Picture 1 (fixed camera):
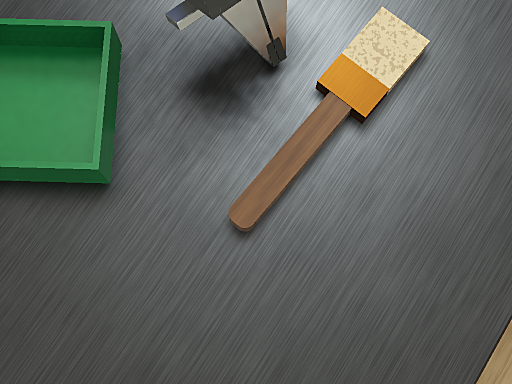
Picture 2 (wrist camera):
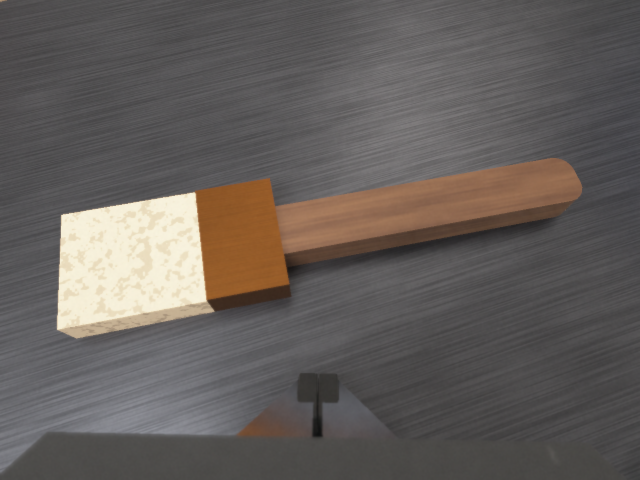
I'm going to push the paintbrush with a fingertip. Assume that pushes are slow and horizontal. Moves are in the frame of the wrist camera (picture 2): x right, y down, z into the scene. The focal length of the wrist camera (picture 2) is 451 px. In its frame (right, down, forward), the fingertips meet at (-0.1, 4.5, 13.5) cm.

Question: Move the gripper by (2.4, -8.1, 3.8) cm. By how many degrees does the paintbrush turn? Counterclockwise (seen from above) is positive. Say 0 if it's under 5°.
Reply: 27
